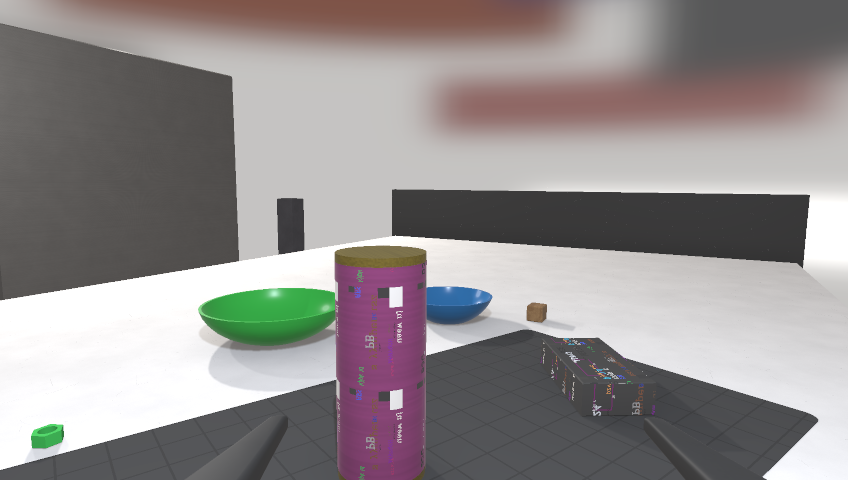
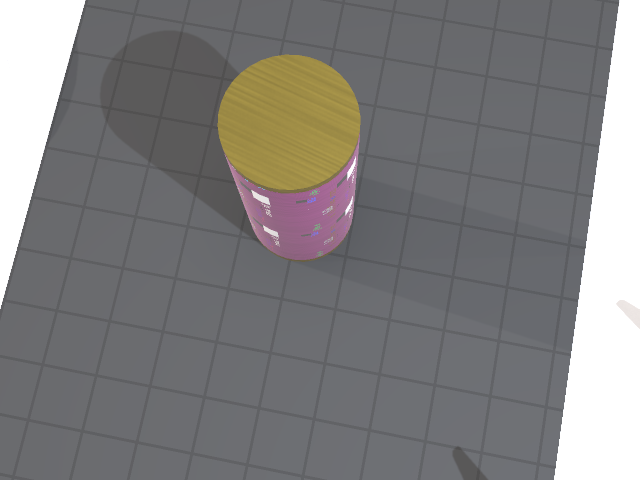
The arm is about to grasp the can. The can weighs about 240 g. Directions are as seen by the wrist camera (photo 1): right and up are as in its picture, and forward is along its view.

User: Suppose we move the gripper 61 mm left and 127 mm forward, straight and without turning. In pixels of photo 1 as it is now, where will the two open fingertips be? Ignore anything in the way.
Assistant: [234, 327] and [403, 328]

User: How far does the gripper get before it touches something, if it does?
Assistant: All the way
